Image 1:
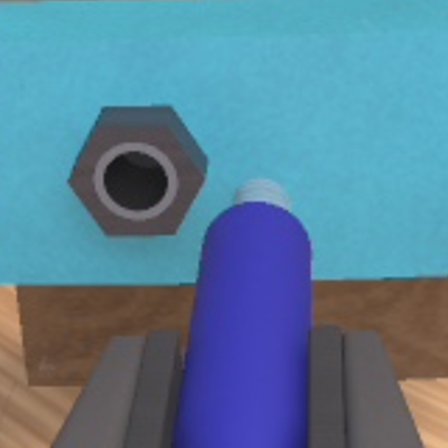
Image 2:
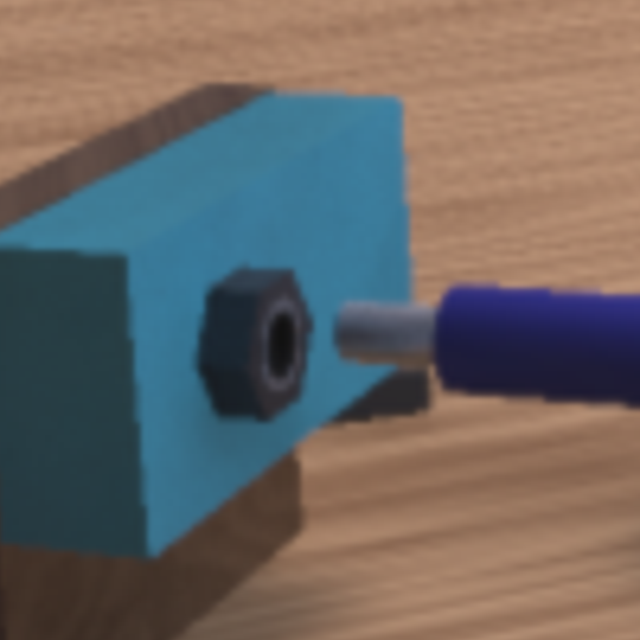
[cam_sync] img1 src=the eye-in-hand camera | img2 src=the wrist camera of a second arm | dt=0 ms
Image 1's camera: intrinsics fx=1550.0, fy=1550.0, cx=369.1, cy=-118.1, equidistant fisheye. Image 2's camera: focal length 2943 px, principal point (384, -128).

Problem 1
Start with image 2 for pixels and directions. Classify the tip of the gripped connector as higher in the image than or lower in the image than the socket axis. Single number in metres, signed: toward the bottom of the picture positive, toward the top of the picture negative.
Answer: -0.0016
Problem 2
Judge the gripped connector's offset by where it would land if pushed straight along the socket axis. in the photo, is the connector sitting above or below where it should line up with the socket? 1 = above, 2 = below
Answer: 1
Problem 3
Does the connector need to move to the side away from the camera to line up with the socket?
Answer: No
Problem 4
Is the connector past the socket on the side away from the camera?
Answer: Yes
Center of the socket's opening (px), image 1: (135, 181)
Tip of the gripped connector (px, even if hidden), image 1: (260, 201)
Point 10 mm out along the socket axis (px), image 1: (123, 224)
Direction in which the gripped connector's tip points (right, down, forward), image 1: [-0.03, -0.20, 0.98]
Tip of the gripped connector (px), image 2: (340, 330)
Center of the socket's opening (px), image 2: (281, 345)
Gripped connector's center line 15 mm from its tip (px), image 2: (495, 341)
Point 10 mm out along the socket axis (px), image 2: (387, 353)
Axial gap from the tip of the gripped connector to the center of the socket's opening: 0.0002 m
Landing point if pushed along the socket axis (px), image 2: (339, 330)
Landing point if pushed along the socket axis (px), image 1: (260, 200)
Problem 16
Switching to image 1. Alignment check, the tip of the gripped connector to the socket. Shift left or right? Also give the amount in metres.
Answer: 0.0120 m left
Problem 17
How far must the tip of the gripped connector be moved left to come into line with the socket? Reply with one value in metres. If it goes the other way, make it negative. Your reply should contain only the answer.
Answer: +0.0120
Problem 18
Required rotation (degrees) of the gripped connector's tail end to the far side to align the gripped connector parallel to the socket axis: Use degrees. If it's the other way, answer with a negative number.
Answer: 0
